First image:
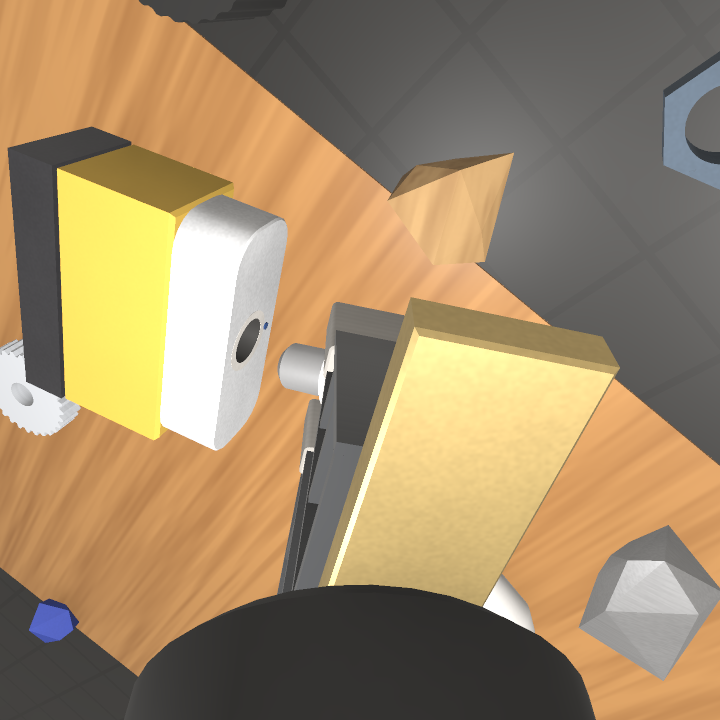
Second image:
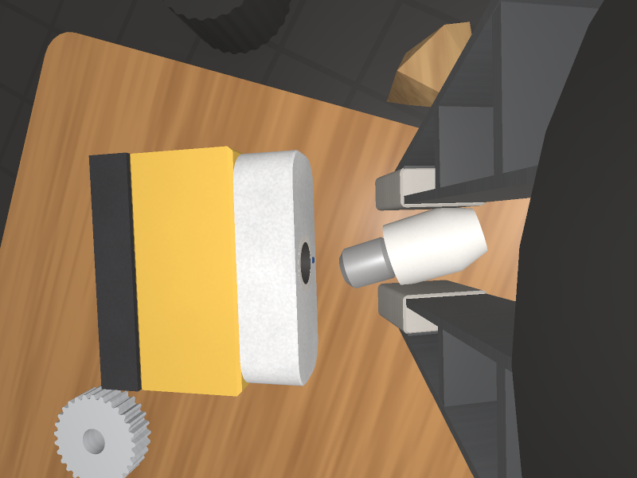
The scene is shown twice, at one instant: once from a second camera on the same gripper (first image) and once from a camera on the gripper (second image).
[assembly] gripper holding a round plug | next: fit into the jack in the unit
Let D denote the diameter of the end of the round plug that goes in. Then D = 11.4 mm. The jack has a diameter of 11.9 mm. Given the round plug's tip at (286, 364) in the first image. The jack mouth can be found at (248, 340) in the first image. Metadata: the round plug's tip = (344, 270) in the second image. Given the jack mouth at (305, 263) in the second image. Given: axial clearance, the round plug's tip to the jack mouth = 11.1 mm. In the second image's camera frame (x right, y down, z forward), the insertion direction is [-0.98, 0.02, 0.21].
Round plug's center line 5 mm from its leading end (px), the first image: (303, 368)
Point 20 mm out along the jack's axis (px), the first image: (320, 371)
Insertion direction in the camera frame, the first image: [-0.91, -0.38, 0.18]
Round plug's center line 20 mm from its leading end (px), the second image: (415, 248)
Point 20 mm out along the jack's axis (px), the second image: (377, 262)
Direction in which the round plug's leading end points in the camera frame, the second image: [-0.90, 0.30, 0.31]
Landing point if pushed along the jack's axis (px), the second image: (305, 270)
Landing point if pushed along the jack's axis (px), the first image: (247, 347)

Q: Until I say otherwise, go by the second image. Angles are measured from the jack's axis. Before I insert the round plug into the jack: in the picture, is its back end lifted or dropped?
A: Lifted

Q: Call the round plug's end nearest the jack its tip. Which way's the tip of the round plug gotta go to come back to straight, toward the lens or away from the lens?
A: Toward

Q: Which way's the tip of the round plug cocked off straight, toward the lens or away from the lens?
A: Away
